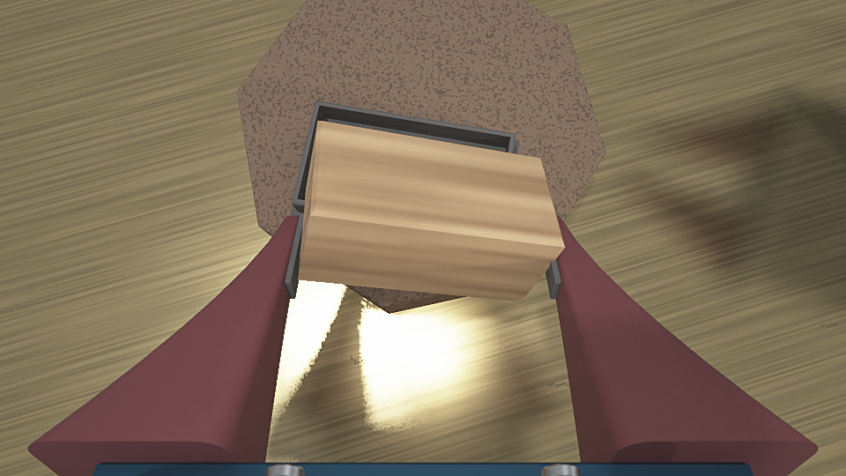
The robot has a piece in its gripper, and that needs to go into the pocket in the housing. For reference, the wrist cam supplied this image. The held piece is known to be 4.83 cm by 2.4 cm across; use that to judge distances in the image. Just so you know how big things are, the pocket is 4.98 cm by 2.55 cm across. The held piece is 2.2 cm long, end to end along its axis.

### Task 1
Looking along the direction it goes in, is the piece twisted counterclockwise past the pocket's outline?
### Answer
Yes.
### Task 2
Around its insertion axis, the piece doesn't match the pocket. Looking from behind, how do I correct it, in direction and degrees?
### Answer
Clockwise by 10°
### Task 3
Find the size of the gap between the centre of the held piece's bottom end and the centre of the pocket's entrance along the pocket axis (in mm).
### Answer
11.3
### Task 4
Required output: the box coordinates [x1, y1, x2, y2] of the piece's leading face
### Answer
[301, 194, 516, 300]
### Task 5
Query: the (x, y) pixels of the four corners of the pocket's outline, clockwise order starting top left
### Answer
[319, 105], [510, 137], [495, 233], [297, 198]
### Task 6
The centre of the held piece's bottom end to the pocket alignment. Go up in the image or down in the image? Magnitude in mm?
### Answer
22.6 mm up
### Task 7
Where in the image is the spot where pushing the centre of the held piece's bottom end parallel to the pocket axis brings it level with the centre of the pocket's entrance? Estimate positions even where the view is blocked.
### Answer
[412, 256]
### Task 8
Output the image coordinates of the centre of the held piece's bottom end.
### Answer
[411, 247]
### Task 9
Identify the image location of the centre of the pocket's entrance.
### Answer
[405, 167]
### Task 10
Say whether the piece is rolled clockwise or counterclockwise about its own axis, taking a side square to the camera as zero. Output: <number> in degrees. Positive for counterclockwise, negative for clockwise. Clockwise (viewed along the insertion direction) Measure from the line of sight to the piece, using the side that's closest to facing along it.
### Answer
22
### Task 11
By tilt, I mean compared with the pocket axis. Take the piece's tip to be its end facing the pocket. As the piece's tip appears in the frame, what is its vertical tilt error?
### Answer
Tip tilted down
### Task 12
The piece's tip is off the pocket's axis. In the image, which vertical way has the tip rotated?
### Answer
Down
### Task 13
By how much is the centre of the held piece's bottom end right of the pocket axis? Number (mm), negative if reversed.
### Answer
2.0
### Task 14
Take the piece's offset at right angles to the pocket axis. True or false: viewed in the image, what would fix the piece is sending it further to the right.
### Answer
False
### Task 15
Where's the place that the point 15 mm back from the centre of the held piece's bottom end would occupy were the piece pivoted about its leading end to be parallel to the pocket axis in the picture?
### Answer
[410, 232]
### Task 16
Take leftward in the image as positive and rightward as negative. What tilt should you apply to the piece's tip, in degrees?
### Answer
-16°
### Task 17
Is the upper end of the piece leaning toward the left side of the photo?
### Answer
No
